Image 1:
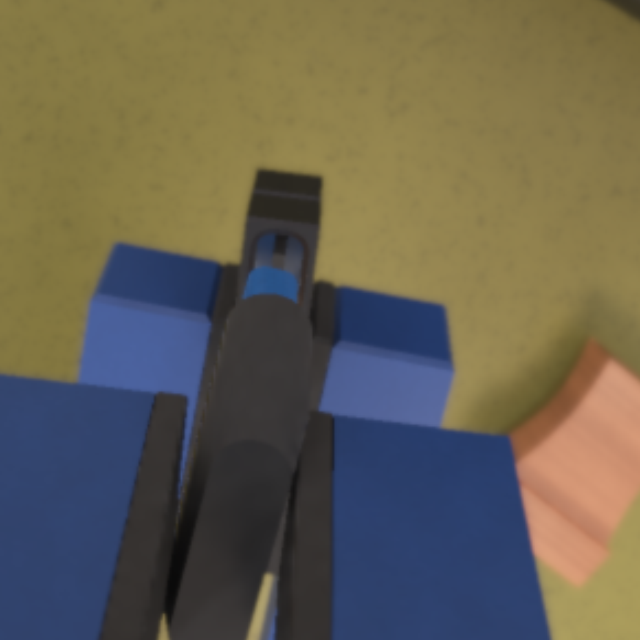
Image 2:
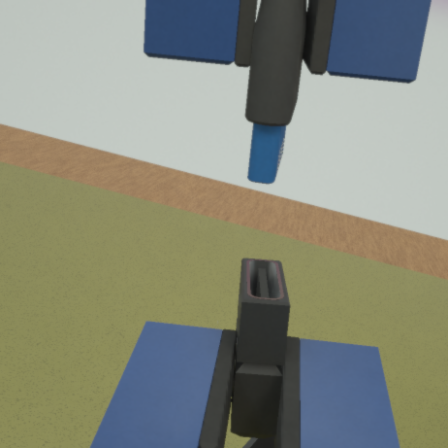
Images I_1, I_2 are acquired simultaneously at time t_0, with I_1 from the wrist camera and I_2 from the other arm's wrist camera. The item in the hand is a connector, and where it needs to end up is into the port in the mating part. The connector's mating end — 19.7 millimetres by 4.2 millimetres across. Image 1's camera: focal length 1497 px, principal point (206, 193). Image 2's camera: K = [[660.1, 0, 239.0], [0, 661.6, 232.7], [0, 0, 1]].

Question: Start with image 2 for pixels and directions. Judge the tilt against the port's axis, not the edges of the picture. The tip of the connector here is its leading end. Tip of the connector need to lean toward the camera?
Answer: Yes

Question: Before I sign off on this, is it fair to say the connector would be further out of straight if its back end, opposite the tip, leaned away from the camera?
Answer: No
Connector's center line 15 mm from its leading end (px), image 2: (277, 73)

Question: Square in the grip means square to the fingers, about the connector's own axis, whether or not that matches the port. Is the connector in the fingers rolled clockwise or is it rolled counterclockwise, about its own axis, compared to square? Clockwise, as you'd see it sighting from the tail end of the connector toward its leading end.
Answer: Clockwise

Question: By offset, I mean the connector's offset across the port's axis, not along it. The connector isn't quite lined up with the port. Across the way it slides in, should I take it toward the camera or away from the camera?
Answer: toward

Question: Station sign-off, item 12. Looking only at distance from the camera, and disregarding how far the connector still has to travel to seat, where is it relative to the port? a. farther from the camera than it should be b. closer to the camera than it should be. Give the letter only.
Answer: a
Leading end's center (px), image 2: (266, 165)
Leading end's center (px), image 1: (250, 369)
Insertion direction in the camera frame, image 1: [0.08, -0.23, 0.97]
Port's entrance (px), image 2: (263, 277)
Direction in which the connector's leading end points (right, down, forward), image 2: [-0.10, 0.92, 0.38]
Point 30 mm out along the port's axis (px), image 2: (281, 94)
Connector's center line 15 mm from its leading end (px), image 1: (239, 463)

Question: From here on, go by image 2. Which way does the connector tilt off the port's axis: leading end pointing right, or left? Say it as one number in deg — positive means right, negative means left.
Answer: -1
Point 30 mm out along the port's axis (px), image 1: (252, 456)

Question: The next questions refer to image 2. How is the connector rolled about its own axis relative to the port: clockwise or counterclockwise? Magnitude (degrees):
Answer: Clockwise, 7°
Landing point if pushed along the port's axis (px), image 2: (256, 272)
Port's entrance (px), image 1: (269, 333)
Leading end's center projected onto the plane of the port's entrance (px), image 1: (260, 305)
